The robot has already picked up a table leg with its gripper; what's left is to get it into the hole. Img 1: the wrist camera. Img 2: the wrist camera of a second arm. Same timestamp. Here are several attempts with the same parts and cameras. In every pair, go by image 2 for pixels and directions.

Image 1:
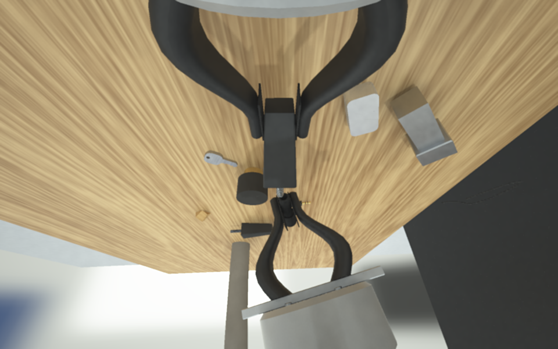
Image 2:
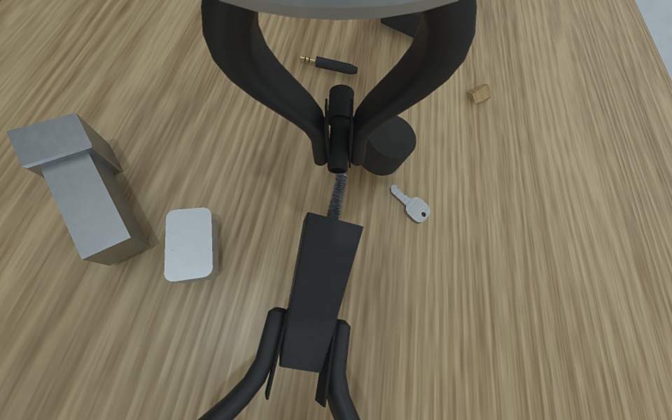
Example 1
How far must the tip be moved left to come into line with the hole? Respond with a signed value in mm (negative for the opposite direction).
2

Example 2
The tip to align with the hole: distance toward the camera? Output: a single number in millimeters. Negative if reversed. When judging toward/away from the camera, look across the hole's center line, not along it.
2

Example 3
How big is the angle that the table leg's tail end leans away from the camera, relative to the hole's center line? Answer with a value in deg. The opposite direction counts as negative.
-3

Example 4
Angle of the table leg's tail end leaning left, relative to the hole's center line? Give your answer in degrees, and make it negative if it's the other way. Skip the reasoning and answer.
10

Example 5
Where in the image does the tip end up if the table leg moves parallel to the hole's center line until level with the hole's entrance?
[342, 172]

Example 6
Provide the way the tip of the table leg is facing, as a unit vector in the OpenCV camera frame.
[0.21, -0.95, 0.23]

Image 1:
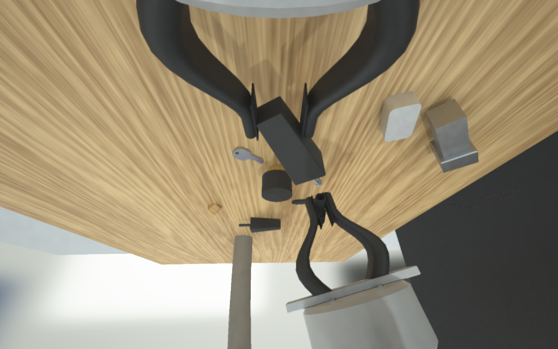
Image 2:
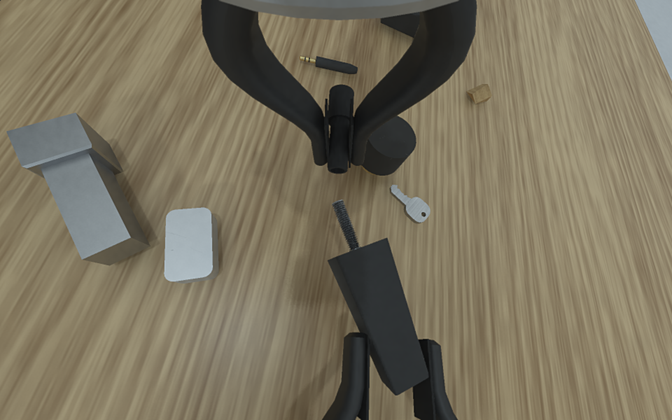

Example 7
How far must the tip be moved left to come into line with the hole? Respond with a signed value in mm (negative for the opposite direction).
1

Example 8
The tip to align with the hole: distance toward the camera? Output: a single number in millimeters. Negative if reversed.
4

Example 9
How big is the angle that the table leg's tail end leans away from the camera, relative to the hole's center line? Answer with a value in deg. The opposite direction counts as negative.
1

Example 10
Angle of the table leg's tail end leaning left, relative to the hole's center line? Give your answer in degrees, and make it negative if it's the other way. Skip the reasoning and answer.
-23

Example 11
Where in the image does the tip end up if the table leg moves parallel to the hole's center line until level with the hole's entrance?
[338, 173]

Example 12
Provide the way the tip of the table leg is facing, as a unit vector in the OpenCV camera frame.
[-0.35, -0.92, 0.16]
